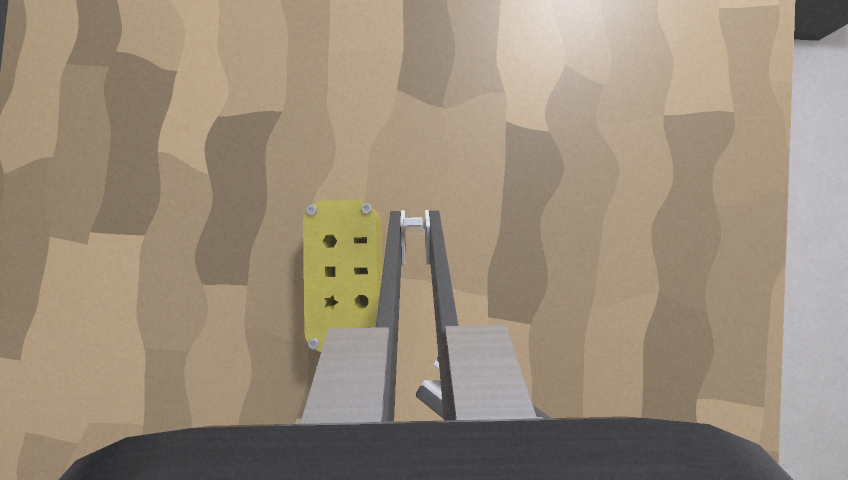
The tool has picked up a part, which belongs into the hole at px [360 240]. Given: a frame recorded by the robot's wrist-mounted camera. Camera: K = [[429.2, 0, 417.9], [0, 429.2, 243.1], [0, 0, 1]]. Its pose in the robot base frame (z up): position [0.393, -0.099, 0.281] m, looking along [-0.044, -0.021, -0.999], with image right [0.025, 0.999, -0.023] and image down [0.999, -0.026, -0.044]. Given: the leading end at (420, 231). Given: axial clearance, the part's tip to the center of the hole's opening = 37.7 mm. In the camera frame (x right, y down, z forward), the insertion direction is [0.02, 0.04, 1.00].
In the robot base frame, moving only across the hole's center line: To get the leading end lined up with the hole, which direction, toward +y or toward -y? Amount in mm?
-y, 36.2 mm
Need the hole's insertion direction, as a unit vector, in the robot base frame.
[0.00, 0.00, -1.00]
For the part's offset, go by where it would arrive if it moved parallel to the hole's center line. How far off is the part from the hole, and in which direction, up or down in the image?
2.6 mm up
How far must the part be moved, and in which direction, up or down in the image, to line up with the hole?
2.6 mm down
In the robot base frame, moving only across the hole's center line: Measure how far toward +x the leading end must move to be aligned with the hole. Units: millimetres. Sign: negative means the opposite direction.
+1.7
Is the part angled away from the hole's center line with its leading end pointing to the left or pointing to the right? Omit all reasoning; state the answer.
right
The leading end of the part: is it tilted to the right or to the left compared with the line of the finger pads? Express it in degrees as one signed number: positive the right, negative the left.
+4
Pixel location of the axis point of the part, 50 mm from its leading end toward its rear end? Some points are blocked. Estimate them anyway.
(412, 222)
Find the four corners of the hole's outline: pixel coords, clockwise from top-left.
(353, 237), (366, 237), (367, 243), (353, 243)
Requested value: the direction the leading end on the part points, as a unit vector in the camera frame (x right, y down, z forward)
[0.07, 0.04, 1.00]
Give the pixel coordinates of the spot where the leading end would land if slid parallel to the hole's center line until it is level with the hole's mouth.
(421, 235)
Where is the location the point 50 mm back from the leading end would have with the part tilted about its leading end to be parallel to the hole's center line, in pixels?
(418, 221)
